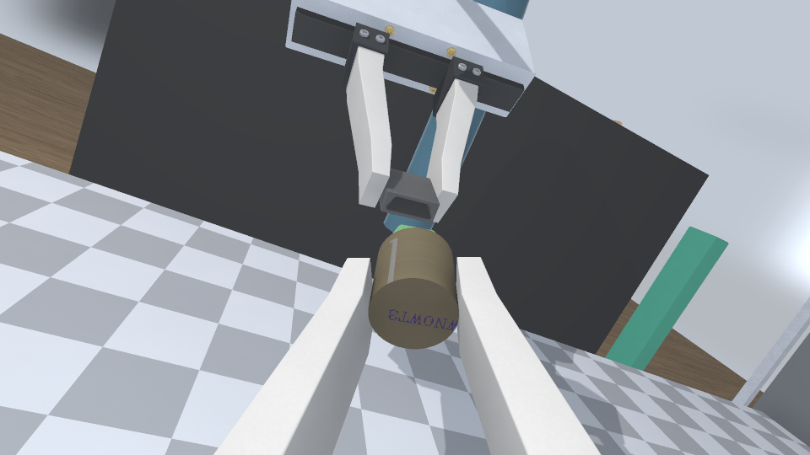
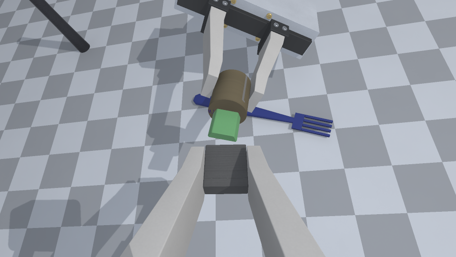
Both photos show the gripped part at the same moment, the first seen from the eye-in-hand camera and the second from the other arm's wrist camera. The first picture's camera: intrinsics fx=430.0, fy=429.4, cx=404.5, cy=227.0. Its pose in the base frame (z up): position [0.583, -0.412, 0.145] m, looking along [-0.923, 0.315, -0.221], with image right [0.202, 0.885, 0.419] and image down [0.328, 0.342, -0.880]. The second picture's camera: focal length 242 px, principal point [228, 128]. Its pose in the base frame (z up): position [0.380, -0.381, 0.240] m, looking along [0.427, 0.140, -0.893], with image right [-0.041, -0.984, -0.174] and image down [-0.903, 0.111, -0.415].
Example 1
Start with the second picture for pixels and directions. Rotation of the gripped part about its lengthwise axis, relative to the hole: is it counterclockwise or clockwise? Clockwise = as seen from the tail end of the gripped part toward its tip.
counterclockwise
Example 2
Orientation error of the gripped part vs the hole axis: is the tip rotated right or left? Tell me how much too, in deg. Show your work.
Tip at [222, 137]
30 mm back along its center line: [229, 100]
If it were straight, that would be at [222, 100]
The difference has a component of 6.9 px right
At about 1.49 px/mm, that's 6.9 / 1.49 = 4.6 mm
Its tail end leans asin(4.6 / 30) = 9° that way, so its tip points left
=> left, 9 degrees
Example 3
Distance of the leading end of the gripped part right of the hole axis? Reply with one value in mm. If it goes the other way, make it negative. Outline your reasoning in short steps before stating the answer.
Tip at [222, 137], hole at [226, 149]
Gap along the axis ≈ 11.3 mm
Pushed straight in, it lands at [222, 153]
Its miss has a component of 3.8 px left
Scale that way ≈ 1.79 px/mm
Offset = 3.8 / 1.79 = 2.1 mm
=> -2.1
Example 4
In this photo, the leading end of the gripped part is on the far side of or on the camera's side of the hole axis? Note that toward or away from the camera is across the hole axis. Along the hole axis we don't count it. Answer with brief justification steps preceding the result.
The second picture: tip at [222, 137], hole at [226, 149]
The first picture: tip at [416, 233], hole at [410, 207]
Let g be the gap along the axis, d the offset away from the second picture's camera, and s the offset to the right in the second picture
s ≈ -2.1 mm
In the second picture it looks 7.1 mm out along the axis: 0.84 g - 0.54 d - 0.01 s = 7.1
In the first picture it looks 9.9 mm out along the axis: 0.48 g + 0.77 d - 0.42 s = 9.9
Solving: g = 11.4 mm, d = 4.6 mm
=> far side
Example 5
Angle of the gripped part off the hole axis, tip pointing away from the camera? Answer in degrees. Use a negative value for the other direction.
0
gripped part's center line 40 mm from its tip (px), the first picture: [413, 299]
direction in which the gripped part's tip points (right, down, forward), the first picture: [0.04, -0.47, 0.88]
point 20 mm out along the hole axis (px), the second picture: [226, 120]
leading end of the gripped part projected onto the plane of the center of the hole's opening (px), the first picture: [412, 218]
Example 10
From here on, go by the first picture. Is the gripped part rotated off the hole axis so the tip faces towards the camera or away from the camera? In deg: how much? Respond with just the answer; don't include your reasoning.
away, 5 degrees
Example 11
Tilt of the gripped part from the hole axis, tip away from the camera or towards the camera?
away
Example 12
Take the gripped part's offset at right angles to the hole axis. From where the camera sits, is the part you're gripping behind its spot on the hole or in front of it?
Behind
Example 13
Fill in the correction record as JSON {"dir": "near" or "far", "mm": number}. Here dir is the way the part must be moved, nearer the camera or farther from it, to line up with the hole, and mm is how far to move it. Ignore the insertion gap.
{"dir": "near", "mm": 5.0}
